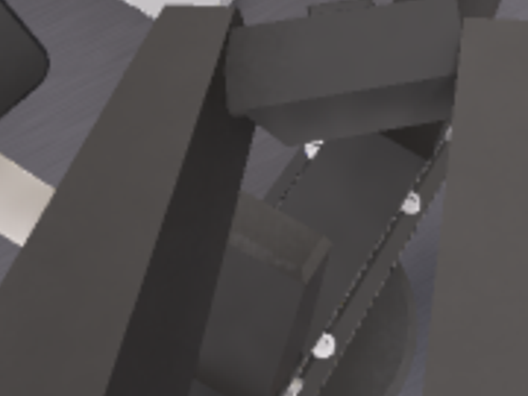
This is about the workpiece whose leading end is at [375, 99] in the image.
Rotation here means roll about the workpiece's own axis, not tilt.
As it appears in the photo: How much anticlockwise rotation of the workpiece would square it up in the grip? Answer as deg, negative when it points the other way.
-12.4
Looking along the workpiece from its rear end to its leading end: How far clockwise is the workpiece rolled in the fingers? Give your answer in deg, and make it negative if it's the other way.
-12.4
